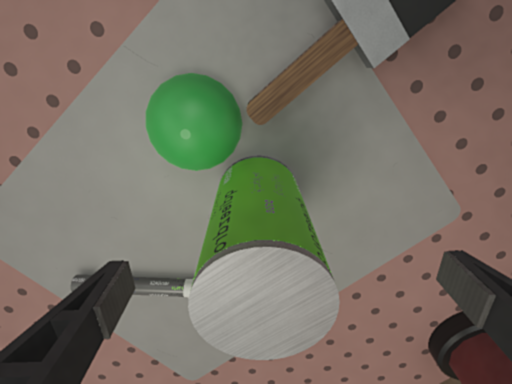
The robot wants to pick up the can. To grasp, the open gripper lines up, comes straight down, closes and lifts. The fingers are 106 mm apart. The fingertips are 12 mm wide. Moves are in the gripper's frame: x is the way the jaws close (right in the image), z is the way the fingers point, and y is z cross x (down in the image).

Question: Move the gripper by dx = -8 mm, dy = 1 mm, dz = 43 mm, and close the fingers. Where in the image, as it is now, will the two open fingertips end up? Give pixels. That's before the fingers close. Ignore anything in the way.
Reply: [150, 216] and [369, 210]

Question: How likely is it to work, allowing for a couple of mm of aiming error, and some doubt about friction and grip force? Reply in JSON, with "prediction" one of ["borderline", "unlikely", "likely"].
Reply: {"prediction": "unlikely"}

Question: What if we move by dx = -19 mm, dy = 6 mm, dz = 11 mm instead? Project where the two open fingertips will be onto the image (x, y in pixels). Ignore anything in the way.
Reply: [98, 268] and [370, 260]

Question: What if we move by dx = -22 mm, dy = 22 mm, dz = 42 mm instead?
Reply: [129, 253] and [335, 247]

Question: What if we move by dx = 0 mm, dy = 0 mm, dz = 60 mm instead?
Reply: [175, 199] and [371, 193]
